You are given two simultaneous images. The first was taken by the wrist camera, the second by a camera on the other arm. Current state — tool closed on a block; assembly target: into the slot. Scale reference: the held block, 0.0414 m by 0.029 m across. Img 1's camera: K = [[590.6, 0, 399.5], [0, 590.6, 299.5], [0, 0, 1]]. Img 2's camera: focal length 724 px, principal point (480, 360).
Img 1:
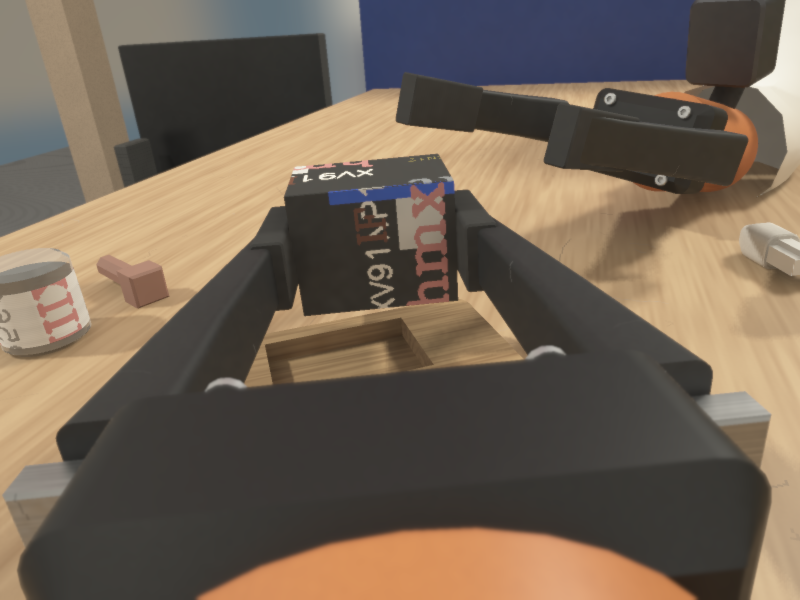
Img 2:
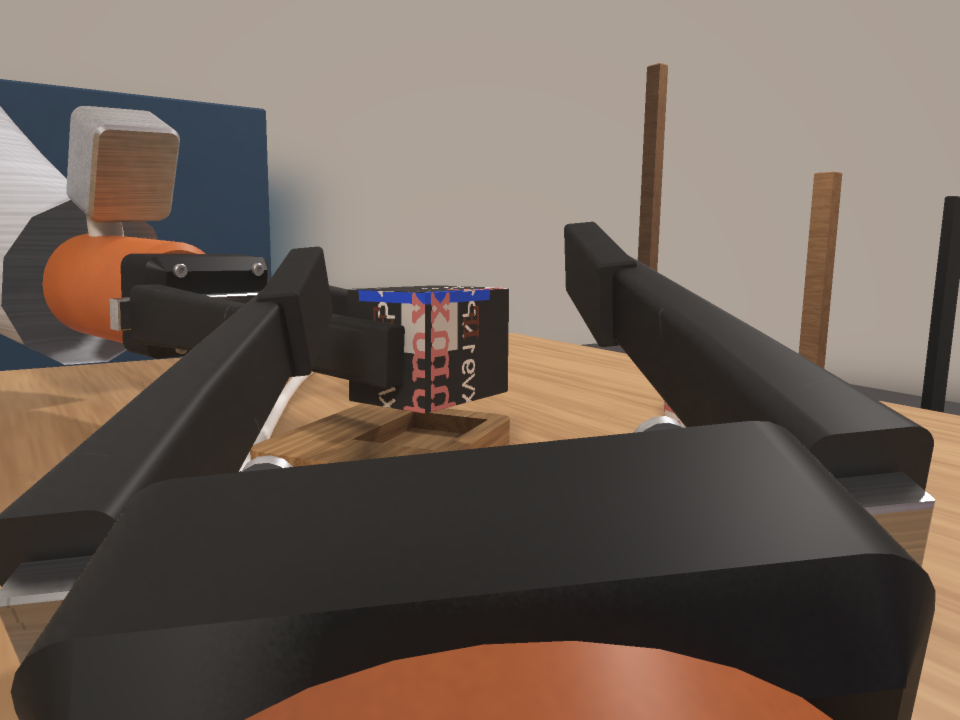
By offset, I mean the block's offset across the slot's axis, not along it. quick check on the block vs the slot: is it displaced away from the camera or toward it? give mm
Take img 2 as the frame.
toward the camera, 16.3 mm
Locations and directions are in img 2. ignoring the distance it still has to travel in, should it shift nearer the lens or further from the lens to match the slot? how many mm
further from the lens, 16.3 mm
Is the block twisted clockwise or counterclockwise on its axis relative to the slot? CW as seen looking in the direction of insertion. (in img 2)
clockwise
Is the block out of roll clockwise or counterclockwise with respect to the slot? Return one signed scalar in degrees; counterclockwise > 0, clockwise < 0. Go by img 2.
-13
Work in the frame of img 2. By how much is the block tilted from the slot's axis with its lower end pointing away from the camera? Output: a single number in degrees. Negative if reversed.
-1
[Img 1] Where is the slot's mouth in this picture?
(345, 354)
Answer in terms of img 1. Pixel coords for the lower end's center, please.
(379, 285)
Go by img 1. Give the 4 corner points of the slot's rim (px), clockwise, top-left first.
(264, 344), (401, 317), (433, 364), (275, 399)
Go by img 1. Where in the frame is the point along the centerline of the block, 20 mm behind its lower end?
(372, 220)
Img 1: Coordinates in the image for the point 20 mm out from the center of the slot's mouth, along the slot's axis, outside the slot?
(337, 289)
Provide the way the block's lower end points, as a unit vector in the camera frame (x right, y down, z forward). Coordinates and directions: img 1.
[0.08, 0.89, 0.45]
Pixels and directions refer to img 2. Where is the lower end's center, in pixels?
(431, 396)
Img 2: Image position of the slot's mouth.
(423, 428)
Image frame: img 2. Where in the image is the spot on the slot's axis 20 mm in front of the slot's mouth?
(424, 369)
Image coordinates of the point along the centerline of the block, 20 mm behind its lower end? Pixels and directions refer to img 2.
(431, 331)
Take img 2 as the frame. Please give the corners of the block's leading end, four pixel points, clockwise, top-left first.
(349, 401), (436, 382), (507, 392), (425, 413)
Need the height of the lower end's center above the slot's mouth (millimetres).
14.5
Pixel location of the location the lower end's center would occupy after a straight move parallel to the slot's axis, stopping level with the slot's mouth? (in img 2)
(431, 442)
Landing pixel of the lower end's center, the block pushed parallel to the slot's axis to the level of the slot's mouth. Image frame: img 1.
(382, 329)
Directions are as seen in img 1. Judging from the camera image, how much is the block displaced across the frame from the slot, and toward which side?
11.5 mm toward the right
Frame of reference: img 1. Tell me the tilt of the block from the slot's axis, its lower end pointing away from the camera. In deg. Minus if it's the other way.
1
